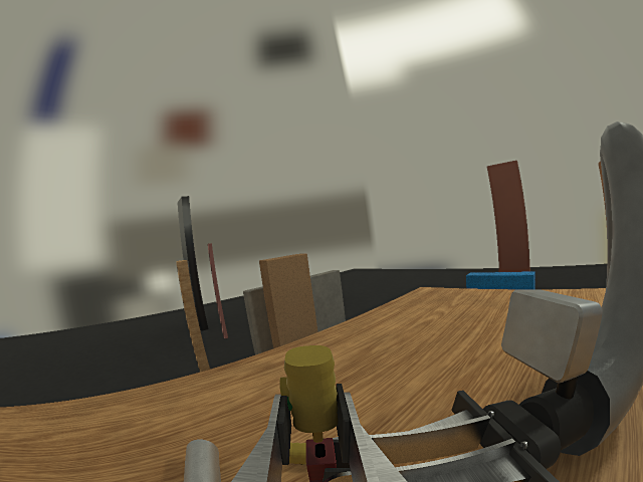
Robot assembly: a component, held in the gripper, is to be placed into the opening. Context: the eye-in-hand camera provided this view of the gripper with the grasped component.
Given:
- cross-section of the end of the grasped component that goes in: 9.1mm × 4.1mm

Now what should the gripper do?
It's lined up and straight, so slide it straight in.
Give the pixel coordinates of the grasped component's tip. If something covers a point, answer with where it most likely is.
(318, 435)
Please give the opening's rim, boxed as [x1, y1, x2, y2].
[314, 443, 325, 457]
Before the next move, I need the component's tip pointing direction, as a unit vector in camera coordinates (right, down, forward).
[0.08, 1.00, 0.02]
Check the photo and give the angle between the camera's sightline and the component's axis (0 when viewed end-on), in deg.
48 degrees
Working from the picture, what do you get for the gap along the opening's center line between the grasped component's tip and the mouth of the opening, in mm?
9 mm
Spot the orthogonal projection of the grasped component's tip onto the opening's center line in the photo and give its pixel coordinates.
(318, 435)
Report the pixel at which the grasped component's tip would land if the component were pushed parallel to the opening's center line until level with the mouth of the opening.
(320, 450)
